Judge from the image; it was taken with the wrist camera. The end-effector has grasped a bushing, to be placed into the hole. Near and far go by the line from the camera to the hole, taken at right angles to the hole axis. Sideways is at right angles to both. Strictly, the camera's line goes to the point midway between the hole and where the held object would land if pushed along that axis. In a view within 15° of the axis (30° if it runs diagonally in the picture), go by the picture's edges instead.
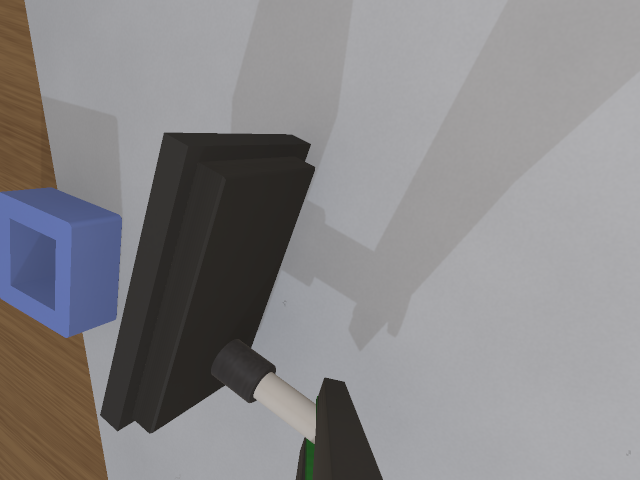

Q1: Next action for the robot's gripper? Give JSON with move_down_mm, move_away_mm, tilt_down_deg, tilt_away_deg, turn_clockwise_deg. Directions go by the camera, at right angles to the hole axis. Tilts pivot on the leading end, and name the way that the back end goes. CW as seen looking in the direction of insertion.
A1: {"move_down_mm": 0.1, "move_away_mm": 0.1, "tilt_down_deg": 0, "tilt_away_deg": 0, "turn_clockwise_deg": 0}
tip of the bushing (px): (263, 385)
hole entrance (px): (262, 384)
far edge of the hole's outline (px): (266, 387)
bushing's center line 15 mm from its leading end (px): (312, 422)
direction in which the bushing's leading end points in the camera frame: [-0.81, -0.47, 0.36]
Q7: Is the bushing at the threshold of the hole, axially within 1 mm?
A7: yes
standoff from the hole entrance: 0.2 mm
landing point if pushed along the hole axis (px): (263, 384)
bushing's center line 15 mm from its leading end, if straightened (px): (312, 422)
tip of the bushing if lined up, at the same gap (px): (263, 385)
